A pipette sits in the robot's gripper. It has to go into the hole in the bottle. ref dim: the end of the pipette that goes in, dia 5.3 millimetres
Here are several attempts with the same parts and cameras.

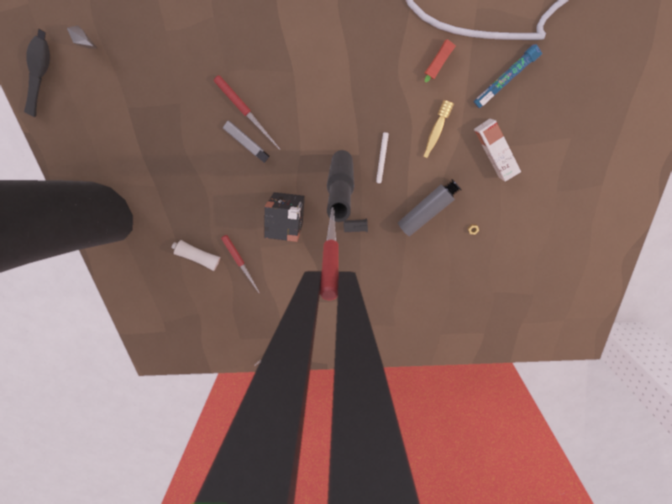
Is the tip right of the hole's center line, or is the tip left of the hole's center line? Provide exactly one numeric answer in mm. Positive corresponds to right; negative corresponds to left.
-4.0
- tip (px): (332, 208)
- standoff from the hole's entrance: 2.1 mm

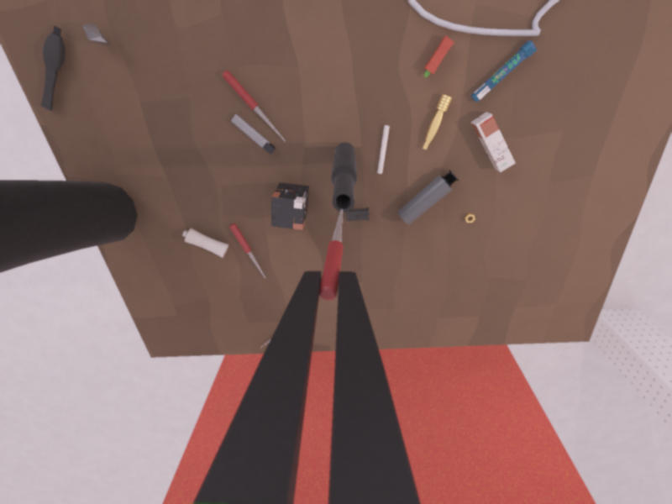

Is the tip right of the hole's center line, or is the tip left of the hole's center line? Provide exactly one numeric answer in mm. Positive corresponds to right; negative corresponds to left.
-0.7
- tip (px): (341, 209)
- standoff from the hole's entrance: 22.1 mm

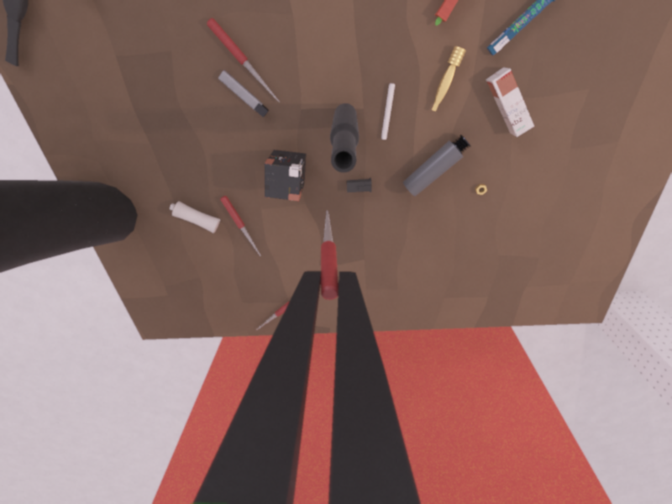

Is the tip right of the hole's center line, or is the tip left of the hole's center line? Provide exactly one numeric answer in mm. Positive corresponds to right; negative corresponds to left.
-7.1
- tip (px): (327, 211)
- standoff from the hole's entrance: 6.7 mm

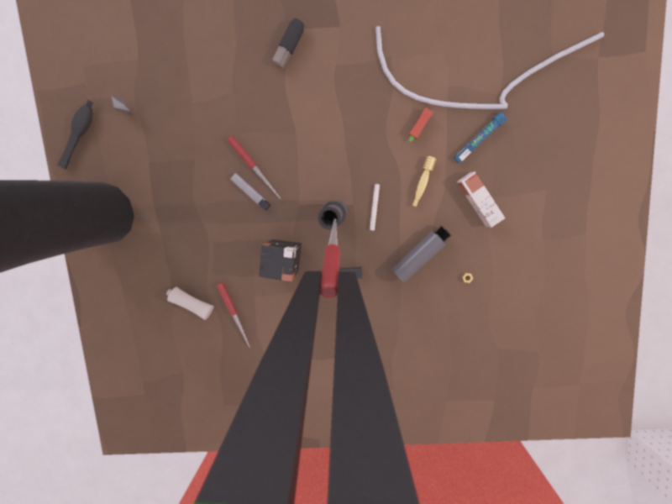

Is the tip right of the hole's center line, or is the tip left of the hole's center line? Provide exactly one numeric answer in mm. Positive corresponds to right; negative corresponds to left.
+4.4
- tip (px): (335, 219)

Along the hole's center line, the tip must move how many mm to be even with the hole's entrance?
Unclear when looking along the axis: probably 0 to 21 mm. A side view would help.

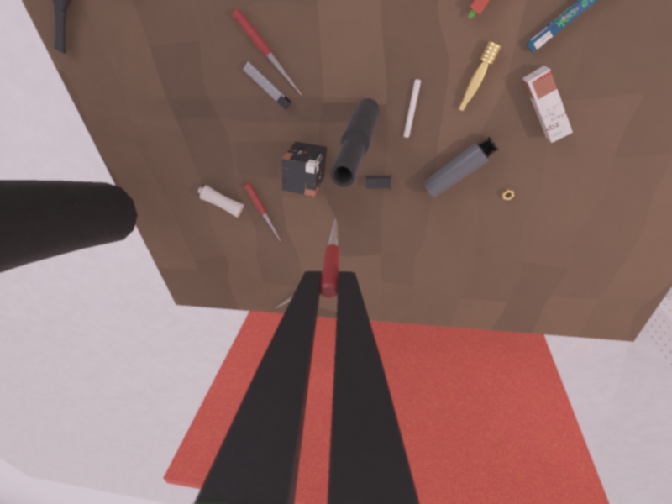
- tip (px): (335, 219)
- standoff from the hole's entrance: 5.1 mm

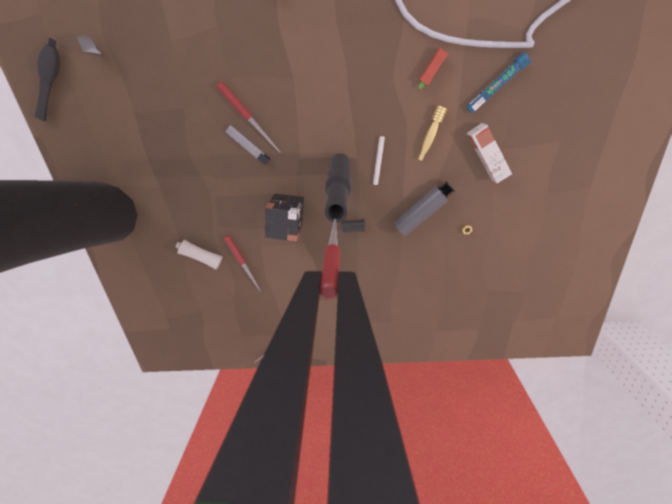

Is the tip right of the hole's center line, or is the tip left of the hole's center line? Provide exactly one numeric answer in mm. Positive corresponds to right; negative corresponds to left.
0.0
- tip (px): (335, 219)
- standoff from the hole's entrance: 13.5 mm

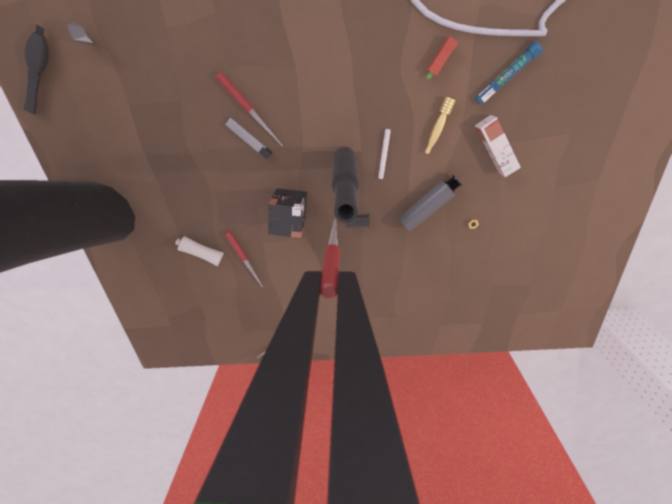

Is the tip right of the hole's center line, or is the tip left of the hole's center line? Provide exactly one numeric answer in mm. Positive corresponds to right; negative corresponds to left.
-6.8
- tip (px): (335, 219)
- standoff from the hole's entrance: 6.2 mm

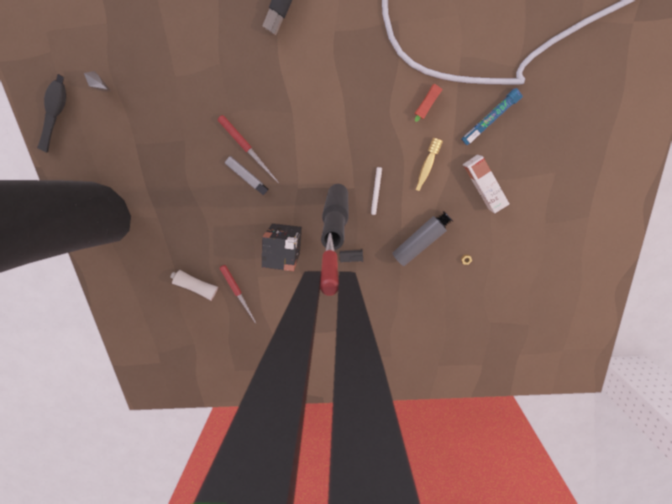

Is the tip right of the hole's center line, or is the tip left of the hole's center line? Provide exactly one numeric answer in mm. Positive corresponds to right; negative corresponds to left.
-2.1
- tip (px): (330, 233)
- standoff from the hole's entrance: 2.8 mm
